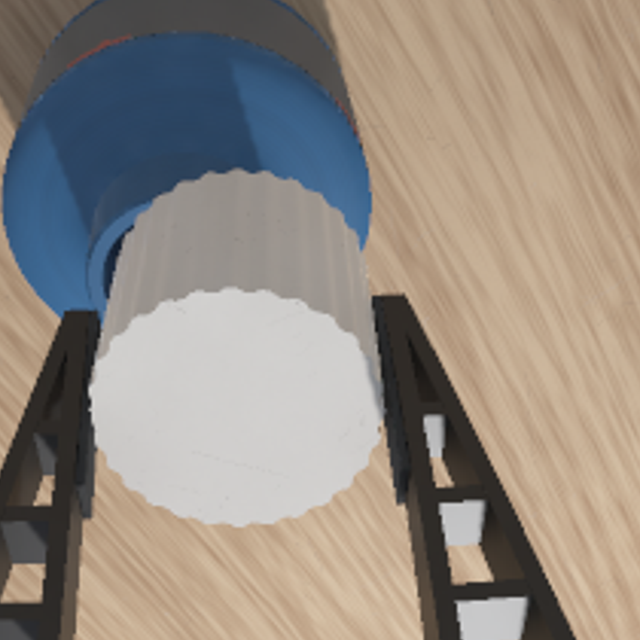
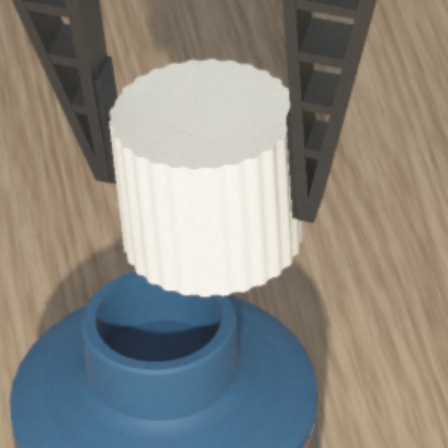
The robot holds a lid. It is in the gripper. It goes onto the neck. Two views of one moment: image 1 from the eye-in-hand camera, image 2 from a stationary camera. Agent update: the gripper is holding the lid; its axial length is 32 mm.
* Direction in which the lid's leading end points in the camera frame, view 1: [0.11, -0.50, 0.86]

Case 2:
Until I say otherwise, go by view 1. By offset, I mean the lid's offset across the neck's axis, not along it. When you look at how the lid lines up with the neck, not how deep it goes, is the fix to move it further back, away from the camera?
Yes
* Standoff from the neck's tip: 16 mm

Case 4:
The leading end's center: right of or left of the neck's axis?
Right

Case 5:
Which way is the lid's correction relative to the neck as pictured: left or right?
Left

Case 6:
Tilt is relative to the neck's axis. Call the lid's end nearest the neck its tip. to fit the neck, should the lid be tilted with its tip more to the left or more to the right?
left

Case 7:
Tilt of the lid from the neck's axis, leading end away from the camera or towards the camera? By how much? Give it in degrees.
2° away
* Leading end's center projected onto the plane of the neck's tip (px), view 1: [239, 227]
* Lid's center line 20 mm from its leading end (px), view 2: [207, 160]
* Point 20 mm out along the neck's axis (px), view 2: [153, 246]
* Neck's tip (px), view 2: [158, 317]
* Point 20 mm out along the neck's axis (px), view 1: [180, 354]
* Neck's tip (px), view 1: [183, 281]
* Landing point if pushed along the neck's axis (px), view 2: [216, 295]
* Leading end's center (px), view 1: [241, 283]
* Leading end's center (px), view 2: [213, 238]
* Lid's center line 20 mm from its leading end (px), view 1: [238, 361]

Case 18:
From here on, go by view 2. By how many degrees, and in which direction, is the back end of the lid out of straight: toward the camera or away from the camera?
3°, away from the camera

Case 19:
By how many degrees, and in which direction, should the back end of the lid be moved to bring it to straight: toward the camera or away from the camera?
3°, toward the camera
